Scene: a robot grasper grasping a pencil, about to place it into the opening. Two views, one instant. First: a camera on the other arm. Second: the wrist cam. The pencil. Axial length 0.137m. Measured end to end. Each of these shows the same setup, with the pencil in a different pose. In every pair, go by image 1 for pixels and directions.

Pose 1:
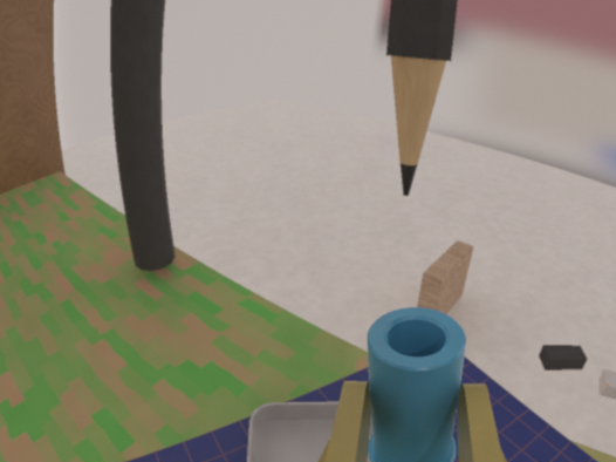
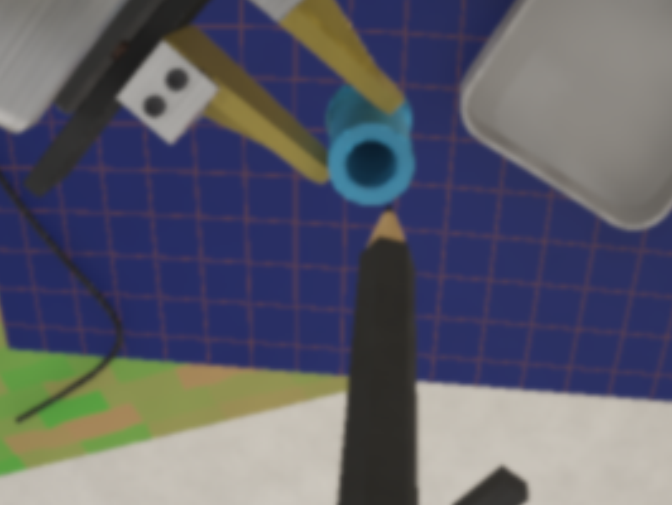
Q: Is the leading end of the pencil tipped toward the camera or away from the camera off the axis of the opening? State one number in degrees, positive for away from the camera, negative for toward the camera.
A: -0.1
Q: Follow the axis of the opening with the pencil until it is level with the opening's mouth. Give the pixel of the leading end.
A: (403, 328)
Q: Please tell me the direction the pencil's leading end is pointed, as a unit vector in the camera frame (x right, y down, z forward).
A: [-0.09, 0.88, 0.47]
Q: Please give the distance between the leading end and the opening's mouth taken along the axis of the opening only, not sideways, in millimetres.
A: 27 mm

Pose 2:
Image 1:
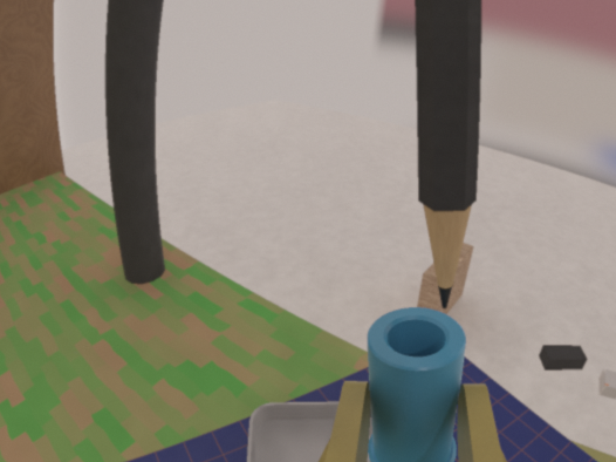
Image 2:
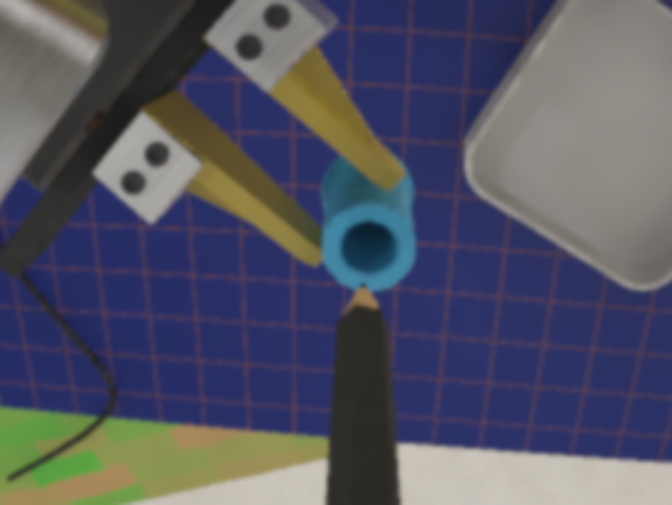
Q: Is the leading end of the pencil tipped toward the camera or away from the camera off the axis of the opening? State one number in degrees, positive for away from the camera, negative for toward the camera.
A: 2.4
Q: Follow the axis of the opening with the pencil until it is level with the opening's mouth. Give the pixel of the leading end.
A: (443, 324)
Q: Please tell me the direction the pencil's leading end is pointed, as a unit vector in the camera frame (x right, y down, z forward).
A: [0.02, 0.86, 0.50]
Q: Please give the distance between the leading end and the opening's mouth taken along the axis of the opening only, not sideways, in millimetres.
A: 4 mm

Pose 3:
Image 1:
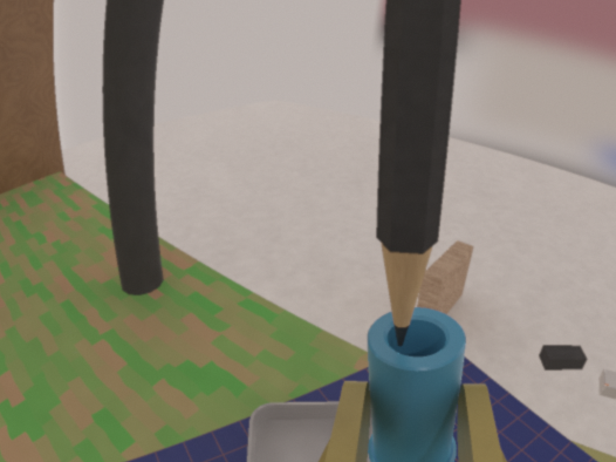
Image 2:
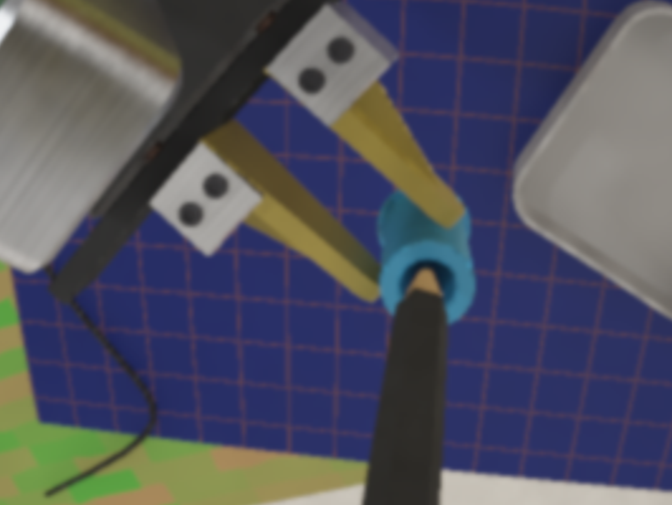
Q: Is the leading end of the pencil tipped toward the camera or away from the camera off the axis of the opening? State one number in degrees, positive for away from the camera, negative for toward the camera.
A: 2.4
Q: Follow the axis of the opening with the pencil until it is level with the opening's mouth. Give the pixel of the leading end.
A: (400, 345)
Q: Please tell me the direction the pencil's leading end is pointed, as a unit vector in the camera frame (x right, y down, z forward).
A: [-0.06, 0.86, 0.51]
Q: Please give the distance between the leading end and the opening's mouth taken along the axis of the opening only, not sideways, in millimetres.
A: 0 mm

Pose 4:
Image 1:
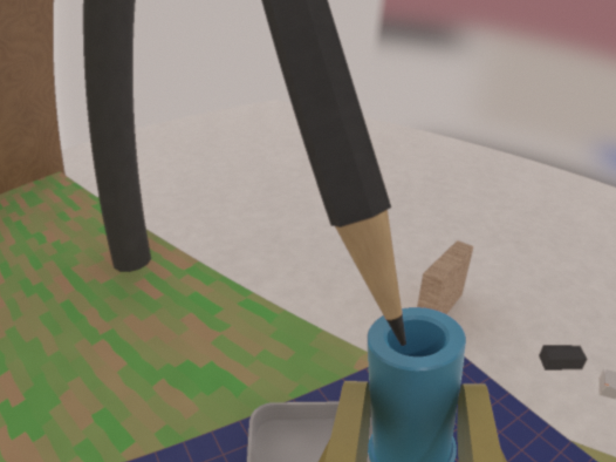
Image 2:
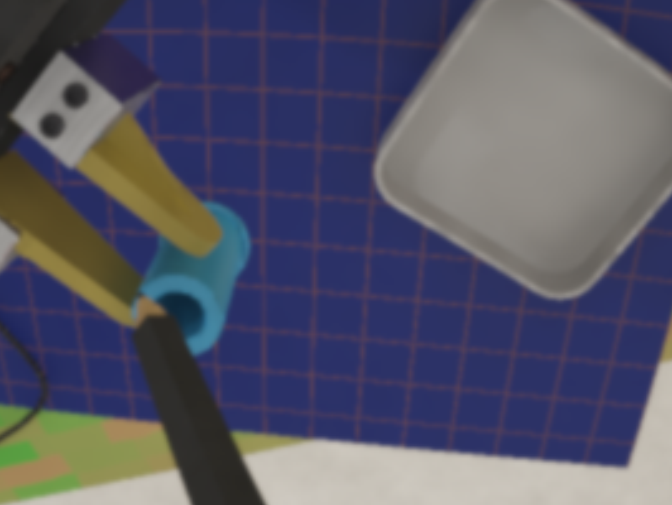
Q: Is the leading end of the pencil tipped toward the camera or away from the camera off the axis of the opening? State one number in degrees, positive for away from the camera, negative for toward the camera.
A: -11.7
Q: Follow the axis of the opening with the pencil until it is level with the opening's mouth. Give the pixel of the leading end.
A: (403, 370)
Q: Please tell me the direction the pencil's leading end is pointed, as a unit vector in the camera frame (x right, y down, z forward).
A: [0.28, 0.92, 0.26]
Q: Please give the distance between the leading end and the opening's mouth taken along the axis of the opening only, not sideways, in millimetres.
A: 6 mm

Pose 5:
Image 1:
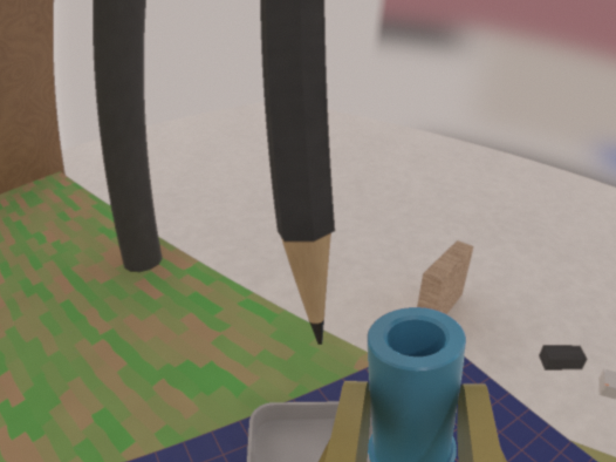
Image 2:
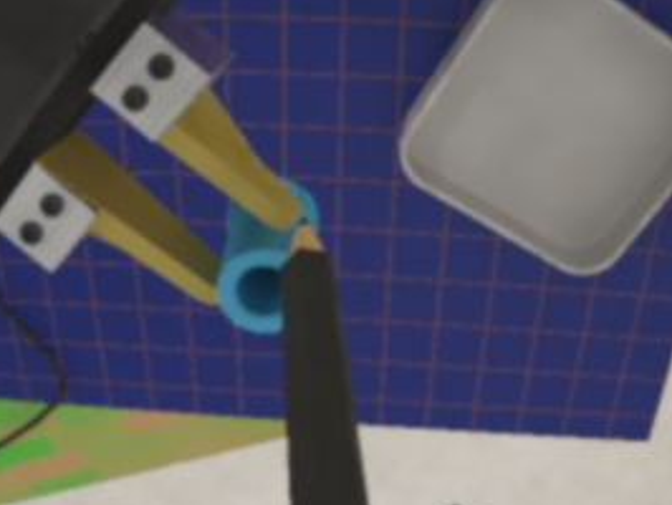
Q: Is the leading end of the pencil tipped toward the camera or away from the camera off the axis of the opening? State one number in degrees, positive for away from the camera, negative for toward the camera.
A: -3.1
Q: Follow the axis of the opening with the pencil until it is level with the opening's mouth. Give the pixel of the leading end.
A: (320, 347)
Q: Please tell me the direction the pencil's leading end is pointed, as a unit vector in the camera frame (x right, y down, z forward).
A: [0.00, 0.91, 0.42]
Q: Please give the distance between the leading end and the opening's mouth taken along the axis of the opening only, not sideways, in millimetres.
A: 1 mm
